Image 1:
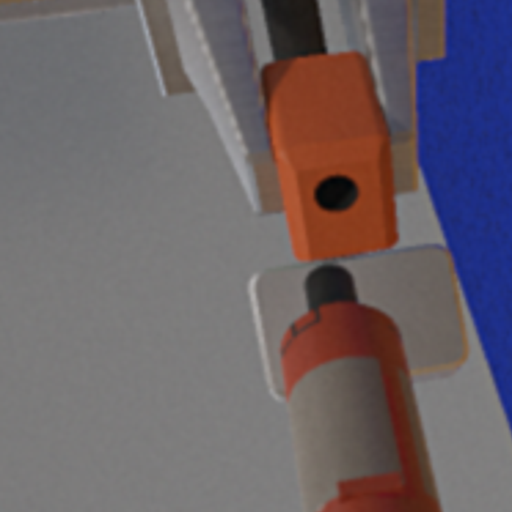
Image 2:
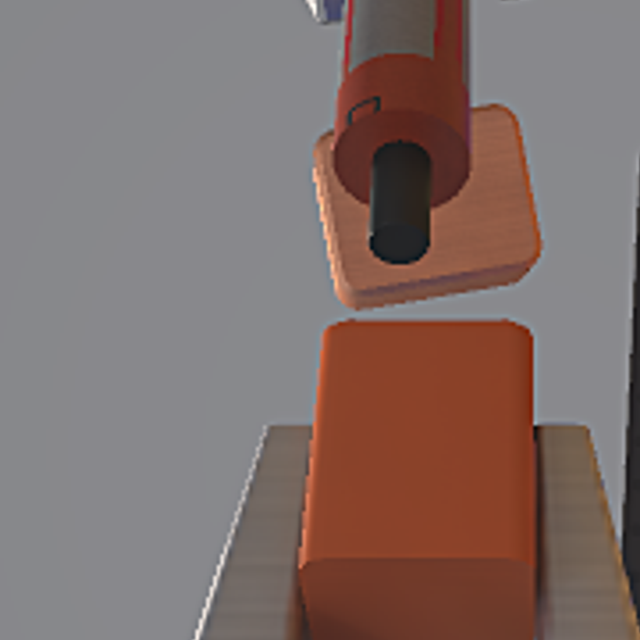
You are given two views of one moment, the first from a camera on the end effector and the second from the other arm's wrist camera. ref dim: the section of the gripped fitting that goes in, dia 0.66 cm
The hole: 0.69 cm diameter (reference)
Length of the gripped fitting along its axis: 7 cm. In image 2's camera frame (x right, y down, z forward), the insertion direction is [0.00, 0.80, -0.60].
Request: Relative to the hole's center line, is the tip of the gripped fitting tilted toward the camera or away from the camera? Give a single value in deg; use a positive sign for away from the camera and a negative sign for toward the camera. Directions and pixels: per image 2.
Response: 0
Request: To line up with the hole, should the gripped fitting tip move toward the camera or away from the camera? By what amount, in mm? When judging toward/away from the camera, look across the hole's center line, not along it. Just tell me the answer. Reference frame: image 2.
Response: toward, 9 mm
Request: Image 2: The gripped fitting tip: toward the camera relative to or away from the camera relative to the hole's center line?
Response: away
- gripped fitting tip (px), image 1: (328, 282)
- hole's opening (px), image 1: (336, 193)
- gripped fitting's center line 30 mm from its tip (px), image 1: (362, 456)
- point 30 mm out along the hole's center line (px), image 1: (369, 331)
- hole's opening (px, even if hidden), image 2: (427, 409)
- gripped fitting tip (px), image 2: (398, 244)
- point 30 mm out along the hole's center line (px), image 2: (437, 173)
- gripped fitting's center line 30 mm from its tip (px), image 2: (405, 58)
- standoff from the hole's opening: 29 mm
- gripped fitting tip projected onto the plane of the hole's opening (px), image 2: (384, 469)
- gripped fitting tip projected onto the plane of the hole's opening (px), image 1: (299, 147)
